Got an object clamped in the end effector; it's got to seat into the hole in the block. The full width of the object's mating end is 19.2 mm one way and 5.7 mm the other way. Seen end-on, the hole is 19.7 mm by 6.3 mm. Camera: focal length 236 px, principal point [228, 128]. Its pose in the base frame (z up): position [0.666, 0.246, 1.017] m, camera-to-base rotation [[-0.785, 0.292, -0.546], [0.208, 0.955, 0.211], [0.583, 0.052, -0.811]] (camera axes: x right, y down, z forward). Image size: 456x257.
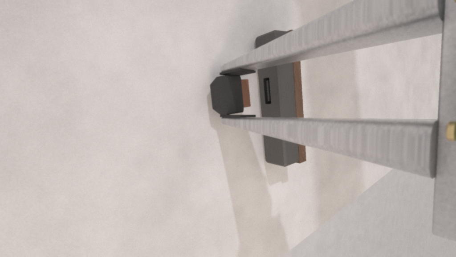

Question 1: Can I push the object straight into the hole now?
Yes. It's lined up and straight, so guide it straight in.

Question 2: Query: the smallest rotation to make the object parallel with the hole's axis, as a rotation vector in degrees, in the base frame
[0, 0, 0]

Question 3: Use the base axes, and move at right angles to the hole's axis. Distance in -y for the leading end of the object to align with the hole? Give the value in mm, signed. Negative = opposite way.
0

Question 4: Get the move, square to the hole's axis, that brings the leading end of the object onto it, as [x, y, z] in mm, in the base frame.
[0.0, 0.0, 0.2]
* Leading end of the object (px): [247, 93]
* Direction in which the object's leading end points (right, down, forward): [0.81, -0.16, 0.57]
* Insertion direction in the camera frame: [0.81, -0.16, 0.57]
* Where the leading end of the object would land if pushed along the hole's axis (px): [267, 91]
